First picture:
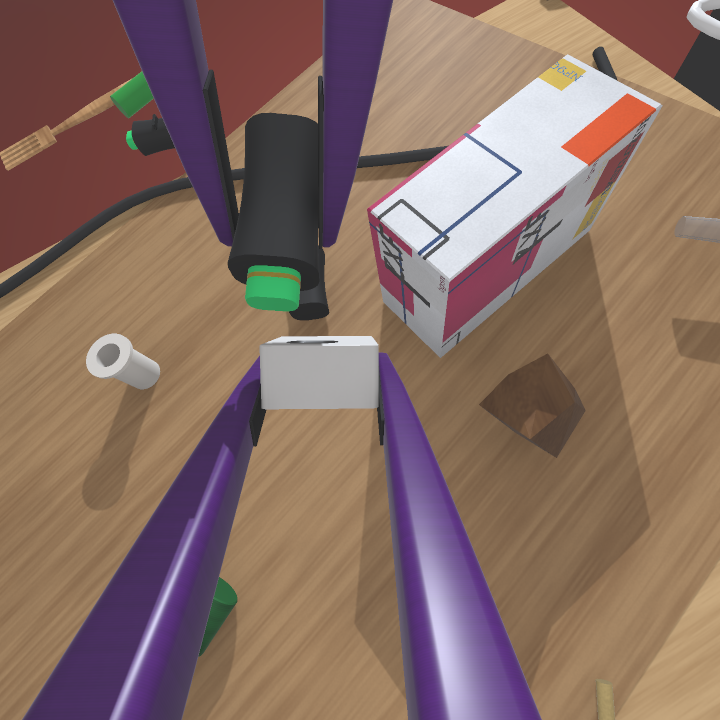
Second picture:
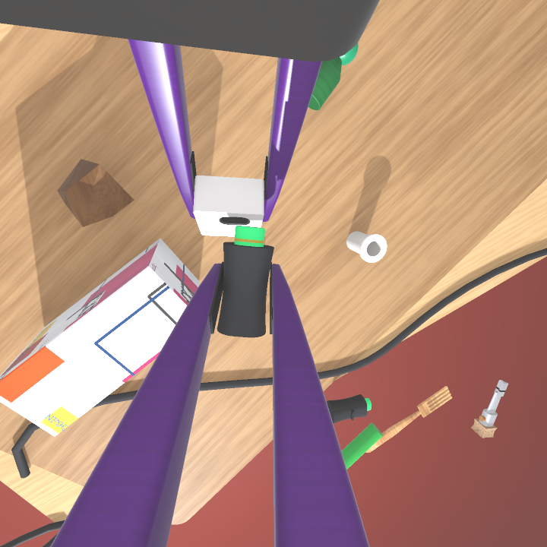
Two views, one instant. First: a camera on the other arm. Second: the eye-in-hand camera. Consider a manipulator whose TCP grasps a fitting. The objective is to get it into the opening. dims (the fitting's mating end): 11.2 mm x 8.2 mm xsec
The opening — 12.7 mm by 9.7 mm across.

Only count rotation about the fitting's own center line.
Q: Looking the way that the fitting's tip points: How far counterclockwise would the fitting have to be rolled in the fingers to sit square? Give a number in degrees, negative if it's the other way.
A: 2
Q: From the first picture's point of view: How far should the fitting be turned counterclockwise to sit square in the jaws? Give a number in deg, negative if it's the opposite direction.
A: -2
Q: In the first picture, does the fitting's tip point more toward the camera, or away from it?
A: toward
